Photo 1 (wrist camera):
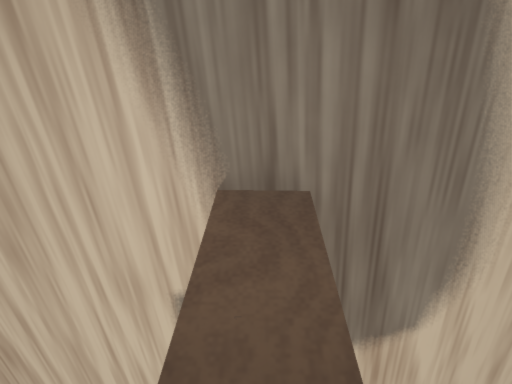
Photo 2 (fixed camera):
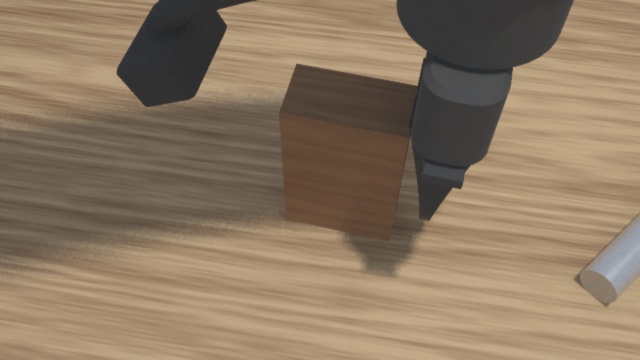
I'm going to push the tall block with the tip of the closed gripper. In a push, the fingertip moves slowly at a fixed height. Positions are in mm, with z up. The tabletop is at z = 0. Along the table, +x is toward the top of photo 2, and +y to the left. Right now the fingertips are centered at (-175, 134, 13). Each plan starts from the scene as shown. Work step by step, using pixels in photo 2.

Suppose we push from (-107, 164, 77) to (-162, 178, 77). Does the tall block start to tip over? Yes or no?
Center of mass: (346, 159)
Path: (373, 34) to (351, 116)
The push is 77 mm up, and the edge of the base is 15 mm past the center of mass.
Tipping takes table friction over about 0.2, and most tables have more.
Answer: Yes

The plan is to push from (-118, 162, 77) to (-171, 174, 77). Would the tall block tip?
Center of mass: (346, 159)
Path: (379, 50) to (358, 131)
The push is 77 mm up, and the edge of the base is 16 mm past the center of mass.
Tipping takes table friction over about 0.2, and most tables have more.
Answer: Yes
